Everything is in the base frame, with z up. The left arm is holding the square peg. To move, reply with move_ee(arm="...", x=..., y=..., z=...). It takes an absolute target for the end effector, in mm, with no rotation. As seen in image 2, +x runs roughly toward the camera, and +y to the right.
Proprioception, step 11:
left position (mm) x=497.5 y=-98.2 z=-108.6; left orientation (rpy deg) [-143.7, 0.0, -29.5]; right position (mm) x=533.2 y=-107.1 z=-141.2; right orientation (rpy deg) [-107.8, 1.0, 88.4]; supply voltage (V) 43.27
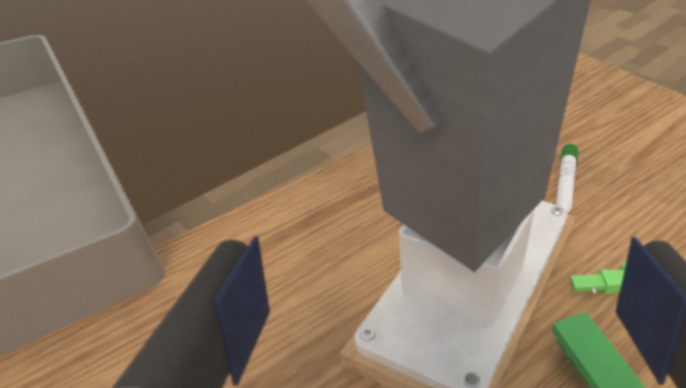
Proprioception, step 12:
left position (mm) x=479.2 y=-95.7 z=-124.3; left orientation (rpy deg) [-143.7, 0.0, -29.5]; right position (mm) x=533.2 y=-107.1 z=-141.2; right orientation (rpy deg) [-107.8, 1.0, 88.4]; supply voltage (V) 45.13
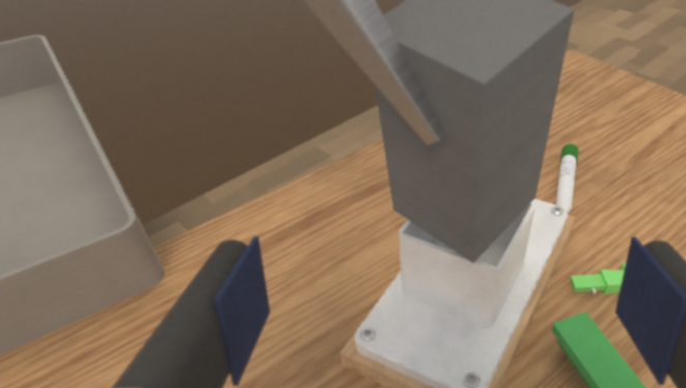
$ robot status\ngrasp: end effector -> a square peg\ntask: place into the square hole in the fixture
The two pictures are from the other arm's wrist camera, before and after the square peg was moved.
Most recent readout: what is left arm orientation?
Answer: [-143.7, 0.0, -29.5]
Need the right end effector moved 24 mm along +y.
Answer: move_ee(arm="right", x=533.2, y=-83.1, z=-141.2)
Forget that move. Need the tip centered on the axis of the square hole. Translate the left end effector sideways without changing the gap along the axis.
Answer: move_ee(arm="left", x=477.4, y=-93.3, z=-124.3)
